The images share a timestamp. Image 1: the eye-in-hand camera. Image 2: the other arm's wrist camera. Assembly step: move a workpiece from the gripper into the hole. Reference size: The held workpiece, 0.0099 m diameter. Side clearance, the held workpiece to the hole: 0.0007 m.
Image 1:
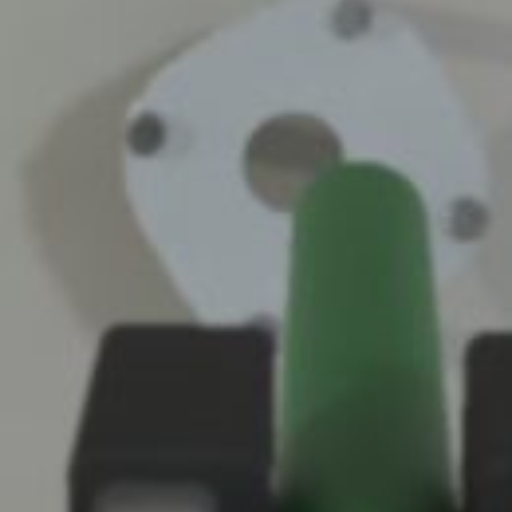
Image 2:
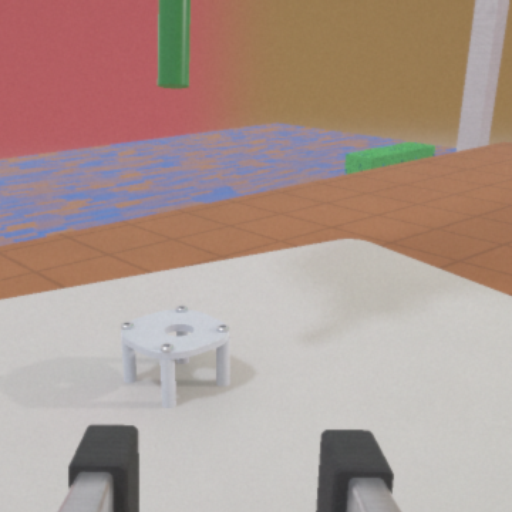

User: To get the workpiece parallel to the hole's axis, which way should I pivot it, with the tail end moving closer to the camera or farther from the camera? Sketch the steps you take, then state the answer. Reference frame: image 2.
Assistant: If it were straight, the workpiece would be seen about 85° from end-on
It's seen about 99° from end-on
Its tail end leans 99 - 85 = 14° farther from the camera, so its tip points closer to the camera
Answer: closer
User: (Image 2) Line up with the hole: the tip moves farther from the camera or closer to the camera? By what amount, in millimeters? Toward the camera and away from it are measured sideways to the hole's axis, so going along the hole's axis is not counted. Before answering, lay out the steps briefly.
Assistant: Tip at (173, 86), hole at (179, 330)
Gap along the axis ≈ 84.5 mm
Pushed straight in, it lands at (180, 333)
Its miss has a component of 3.8 px closer to the camera
Scale that way ≈ 1.11 px/mm
Offset = 3.8 / 1.11 = 3.4 mm
Answer: farther, 3.4 mm
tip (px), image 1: (360, 226)
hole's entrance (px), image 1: (294, 163)
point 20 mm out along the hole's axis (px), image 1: (305, 182)
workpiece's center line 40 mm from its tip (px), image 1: (364, 472)
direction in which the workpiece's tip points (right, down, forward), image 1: [0.01, -0.27, 0.96]
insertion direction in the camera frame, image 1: [-0.07, -0.04, 1.00]
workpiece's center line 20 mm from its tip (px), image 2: (174, 17)
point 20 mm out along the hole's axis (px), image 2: (177, 278)
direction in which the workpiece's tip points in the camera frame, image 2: [-0.03, 0.98, 0.19]
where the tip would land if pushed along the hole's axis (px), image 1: (293, 131)
